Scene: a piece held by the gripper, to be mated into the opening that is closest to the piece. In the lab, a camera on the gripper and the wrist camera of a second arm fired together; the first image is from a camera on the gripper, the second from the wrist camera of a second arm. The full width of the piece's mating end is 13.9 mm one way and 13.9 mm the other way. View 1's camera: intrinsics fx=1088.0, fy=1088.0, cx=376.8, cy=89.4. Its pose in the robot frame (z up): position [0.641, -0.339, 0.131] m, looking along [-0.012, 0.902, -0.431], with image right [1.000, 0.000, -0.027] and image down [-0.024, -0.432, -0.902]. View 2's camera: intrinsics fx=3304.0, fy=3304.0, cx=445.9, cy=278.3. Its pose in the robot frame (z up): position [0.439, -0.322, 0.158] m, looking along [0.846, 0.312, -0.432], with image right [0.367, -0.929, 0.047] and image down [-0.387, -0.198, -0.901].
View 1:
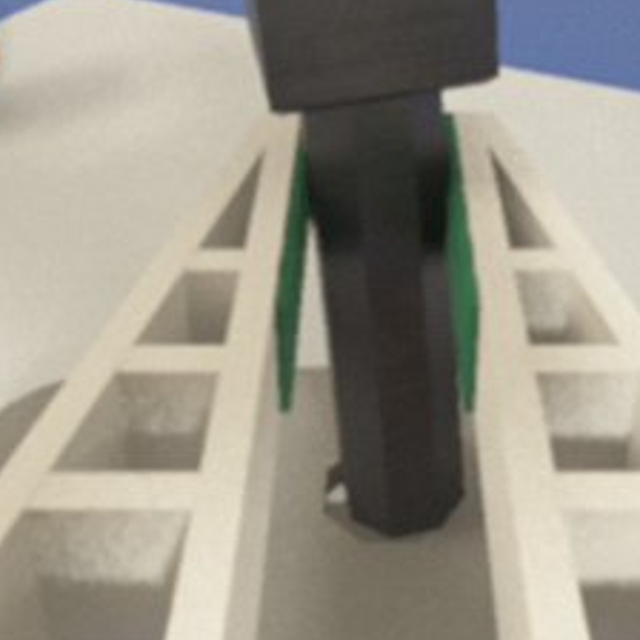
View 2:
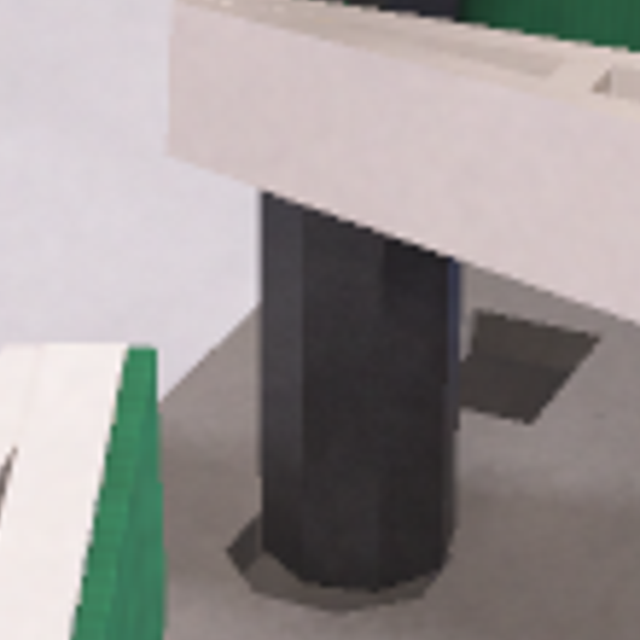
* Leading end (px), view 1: (403, 492)
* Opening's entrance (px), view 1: (390, 489)
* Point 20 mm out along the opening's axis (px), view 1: (386, 359)
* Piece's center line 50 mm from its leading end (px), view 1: (371, 124)
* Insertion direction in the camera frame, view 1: [0.03, 0.90, 0.43]
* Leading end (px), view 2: (358, 542)
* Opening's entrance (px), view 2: (338, 554)
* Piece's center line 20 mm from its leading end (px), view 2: (361, 311)
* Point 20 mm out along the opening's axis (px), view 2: (347, 318)
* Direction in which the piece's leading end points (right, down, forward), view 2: [-0.02, 0.88, 0.47]
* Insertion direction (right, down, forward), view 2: [-0.05, 0.90, 0.43]
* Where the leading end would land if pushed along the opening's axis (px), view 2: (358, 547)
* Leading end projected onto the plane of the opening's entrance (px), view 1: (403, 495)

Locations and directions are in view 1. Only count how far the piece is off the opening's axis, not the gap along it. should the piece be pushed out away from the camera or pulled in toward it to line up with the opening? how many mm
pushed out away from the camera, 1.0 mm

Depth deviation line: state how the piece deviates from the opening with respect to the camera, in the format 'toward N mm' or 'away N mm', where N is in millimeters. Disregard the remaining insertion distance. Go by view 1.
toward 1.0 mm

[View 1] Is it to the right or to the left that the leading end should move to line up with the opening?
Left

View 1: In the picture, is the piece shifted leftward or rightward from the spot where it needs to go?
It's shifted rightward.

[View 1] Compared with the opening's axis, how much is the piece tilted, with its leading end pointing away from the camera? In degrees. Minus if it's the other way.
-0.5

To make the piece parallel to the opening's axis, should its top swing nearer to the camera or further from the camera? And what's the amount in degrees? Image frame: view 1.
Nearer, 0.5 degrees

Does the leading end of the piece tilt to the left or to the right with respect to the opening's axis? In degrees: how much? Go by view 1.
Right, 2.8 degrees

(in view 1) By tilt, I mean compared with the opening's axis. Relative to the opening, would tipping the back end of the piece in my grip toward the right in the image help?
Yes
